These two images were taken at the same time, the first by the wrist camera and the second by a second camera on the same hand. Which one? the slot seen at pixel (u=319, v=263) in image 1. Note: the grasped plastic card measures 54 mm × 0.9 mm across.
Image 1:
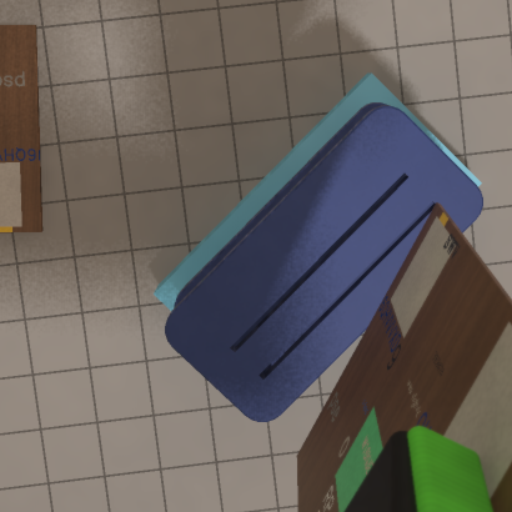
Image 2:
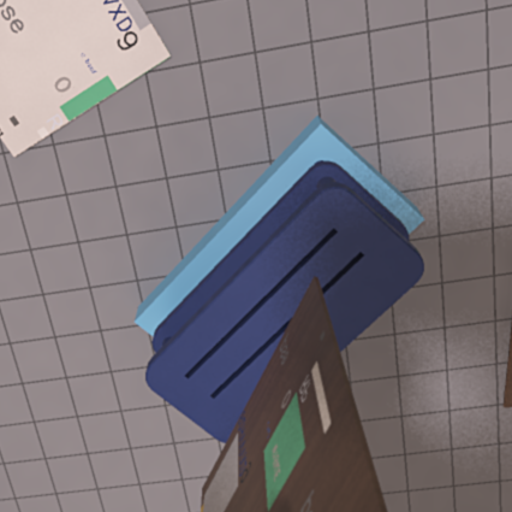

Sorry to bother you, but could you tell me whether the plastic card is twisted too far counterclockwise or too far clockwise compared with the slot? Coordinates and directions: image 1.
Counterclockwise

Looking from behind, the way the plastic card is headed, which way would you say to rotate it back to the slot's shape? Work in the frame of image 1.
Clockwise.

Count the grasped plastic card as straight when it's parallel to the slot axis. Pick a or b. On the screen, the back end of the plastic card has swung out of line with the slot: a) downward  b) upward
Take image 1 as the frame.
a

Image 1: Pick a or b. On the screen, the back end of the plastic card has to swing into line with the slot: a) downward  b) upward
b

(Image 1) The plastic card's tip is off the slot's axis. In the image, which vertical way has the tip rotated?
Up

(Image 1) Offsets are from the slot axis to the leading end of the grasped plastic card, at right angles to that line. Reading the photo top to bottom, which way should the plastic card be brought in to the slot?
Toward the top

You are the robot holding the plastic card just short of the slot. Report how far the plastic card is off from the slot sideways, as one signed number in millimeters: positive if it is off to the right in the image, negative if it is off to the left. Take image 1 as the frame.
+7.2 mm

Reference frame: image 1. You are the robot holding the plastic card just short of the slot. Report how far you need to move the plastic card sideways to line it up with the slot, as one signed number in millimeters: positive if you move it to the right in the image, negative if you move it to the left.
-7.2 mm

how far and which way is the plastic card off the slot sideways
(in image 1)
7.2 mm right
